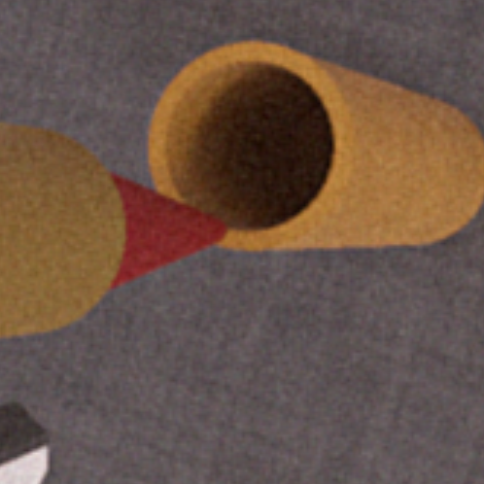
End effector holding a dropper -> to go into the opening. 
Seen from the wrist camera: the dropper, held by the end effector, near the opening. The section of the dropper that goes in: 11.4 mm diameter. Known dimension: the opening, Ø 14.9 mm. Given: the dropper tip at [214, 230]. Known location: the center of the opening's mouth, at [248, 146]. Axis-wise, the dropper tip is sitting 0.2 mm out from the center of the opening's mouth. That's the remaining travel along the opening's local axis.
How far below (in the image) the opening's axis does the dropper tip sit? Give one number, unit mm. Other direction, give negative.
7.5
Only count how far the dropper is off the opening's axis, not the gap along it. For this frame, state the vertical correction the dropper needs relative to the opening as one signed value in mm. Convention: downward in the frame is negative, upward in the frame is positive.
+7.5 mm
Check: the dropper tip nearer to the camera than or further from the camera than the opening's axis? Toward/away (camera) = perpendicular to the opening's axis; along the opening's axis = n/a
Further
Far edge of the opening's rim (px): [165, 141]
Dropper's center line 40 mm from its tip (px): [49, 230]
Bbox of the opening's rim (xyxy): [165, 61, 334, 231]
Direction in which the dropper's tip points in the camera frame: [0.46, 0.00, 0.89]
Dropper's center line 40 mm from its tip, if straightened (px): [49, 230]
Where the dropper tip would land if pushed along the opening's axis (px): [214, 230]
